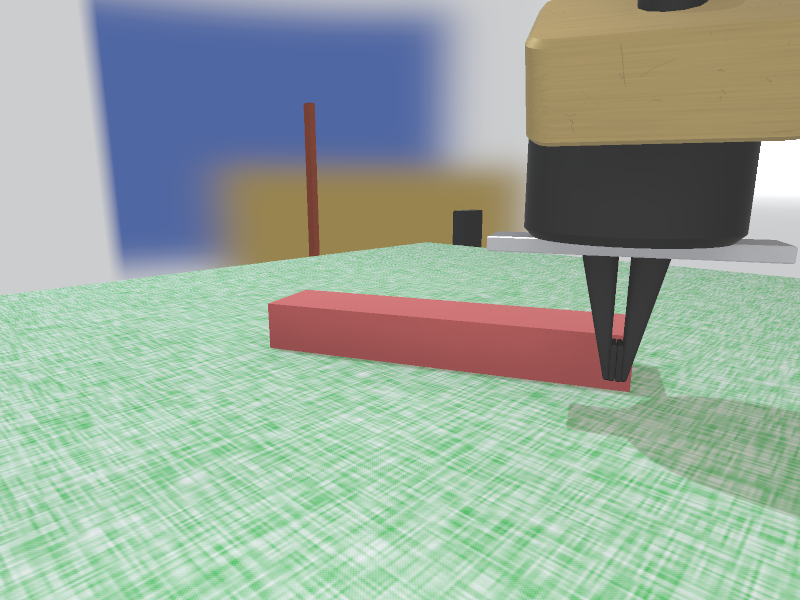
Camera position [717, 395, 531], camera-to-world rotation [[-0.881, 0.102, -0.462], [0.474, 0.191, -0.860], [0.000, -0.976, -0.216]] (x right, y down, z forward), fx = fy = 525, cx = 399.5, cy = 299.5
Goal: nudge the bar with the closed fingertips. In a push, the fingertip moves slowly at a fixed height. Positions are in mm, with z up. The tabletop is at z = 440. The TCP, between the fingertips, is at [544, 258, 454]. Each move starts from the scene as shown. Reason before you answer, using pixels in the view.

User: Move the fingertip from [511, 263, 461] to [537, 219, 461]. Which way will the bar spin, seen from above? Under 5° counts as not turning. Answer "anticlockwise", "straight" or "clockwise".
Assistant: Center of mass: [440, 332]
Path: [681, 352] to [559, 334]
The line of the push goes through the center of mass.
That leaves almost no lever to turn it.
Answer: straight

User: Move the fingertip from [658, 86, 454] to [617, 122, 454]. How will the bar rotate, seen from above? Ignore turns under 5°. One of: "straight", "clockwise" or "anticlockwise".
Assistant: Center of mass: [440, 332]
Path: [240, 316] to [328, 322]
The line of the push goes through the center of mass.
That leaves almost no lever to turn it.
Answer: straight
